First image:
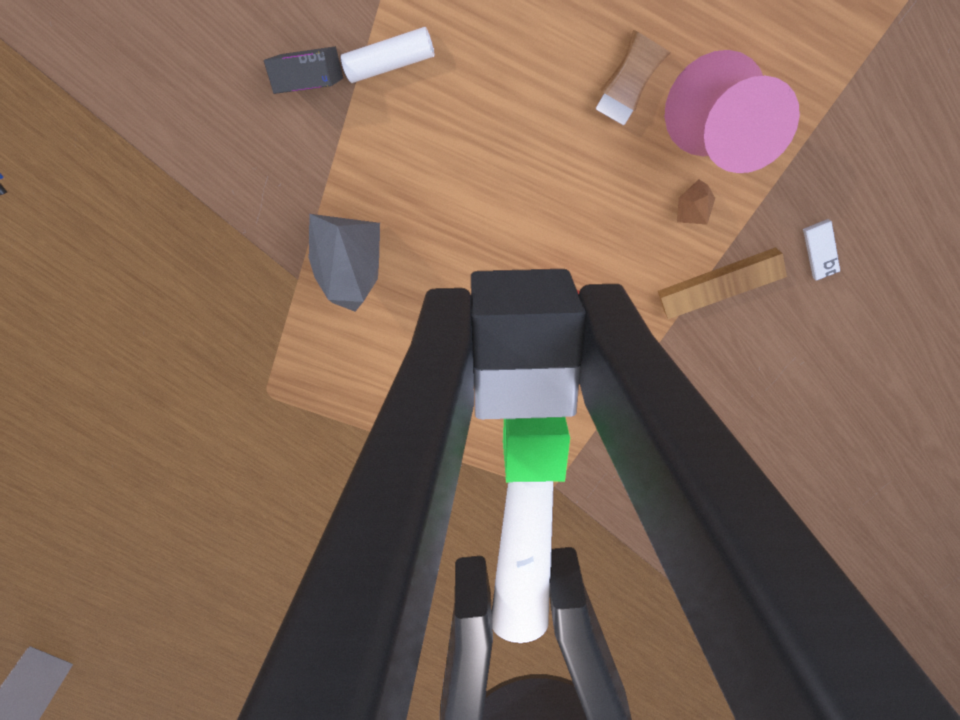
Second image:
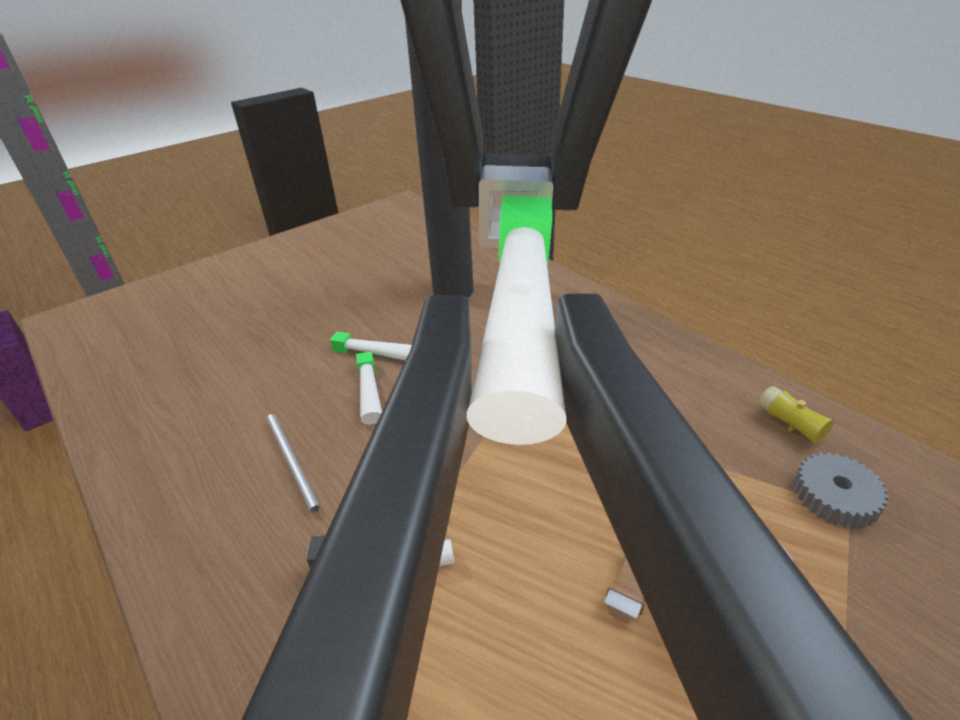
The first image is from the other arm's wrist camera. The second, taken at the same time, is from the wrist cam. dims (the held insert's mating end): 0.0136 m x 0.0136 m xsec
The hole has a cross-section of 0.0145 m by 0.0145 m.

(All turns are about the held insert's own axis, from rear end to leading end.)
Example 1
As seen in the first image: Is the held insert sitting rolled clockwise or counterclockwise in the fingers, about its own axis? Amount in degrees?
0°
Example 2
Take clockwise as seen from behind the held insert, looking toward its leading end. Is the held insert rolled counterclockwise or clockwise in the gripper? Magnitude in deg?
0°
